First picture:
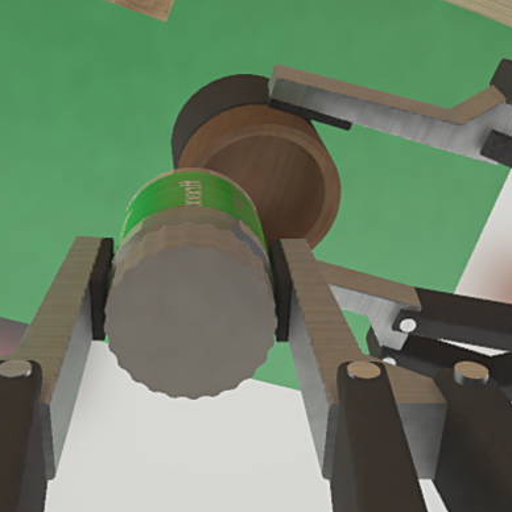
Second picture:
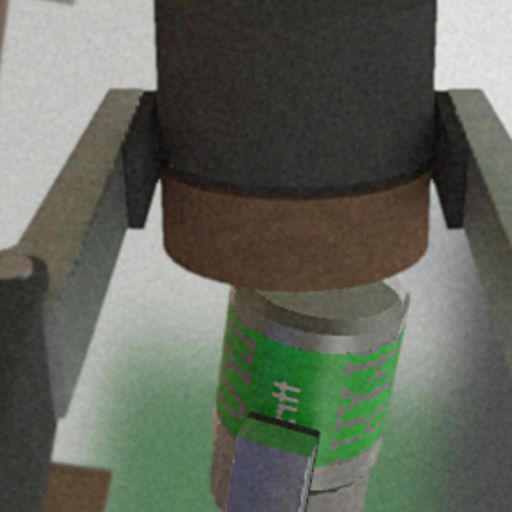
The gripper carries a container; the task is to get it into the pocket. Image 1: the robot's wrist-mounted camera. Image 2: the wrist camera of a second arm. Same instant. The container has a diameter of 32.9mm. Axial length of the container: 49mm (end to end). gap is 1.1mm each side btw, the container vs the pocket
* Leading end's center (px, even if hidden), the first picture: x=191, y=232
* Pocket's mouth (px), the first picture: x=260, y=202
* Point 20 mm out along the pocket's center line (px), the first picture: x=273, y=241
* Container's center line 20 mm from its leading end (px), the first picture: x=191, y=264
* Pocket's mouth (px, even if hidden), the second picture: x=295, y=237
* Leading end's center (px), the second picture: x=322, y=275
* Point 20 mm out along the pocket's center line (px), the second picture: x=295, y=349
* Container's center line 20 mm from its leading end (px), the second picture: x=307, y=366
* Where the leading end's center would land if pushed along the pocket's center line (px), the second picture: x=323, y=200
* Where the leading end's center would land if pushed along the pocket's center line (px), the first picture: x=187, y=204
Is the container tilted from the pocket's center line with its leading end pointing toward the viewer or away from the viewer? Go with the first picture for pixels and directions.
Away
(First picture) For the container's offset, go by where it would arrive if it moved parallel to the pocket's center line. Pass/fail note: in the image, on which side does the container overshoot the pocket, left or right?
Left
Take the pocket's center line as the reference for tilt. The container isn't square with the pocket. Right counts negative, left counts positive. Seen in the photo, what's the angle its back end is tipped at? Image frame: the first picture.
2°
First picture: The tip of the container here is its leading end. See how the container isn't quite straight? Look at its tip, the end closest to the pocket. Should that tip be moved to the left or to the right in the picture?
Left
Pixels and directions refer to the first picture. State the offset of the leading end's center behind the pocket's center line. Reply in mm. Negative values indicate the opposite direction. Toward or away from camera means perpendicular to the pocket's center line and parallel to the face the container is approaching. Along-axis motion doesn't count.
-4.5
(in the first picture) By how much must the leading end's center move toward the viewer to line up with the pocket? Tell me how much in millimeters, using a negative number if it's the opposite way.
-4.5
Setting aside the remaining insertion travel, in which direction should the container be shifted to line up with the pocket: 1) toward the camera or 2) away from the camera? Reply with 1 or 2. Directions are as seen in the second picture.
1
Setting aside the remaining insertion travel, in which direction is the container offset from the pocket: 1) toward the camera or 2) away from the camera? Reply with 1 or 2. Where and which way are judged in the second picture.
2
